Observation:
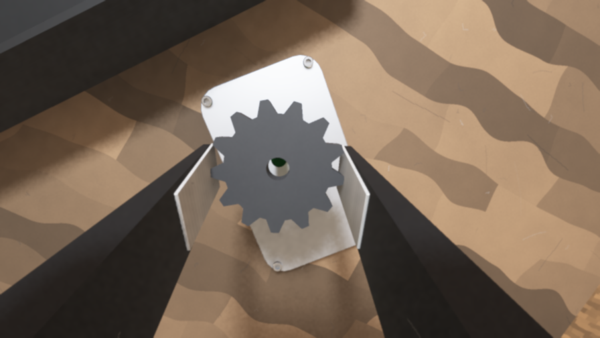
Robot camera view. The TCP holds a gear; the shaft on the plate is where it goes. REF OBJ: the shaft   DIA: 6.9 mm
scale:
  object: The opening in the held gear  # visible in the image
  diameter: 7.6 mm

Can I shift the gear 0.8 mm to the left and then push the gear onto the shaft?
Yes. It's already straight, so go ahead.
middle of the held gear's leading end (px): (279, 165)
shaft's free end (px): (278, 159)
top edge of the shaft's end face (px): (278, 151)
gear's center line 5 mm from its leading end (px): (278, 168)
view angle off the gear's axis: 10°
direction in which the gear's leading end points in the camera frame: [-0.02, -0.18, 0.98]

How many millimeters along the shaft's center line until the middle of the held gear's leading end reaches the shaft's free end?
Unclear from nearly end-on: probably 18 to 30 mm. A side view would settle it.
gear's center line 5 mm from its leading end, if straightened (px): (278, 167)
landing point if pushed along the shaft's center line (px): (280, 159)
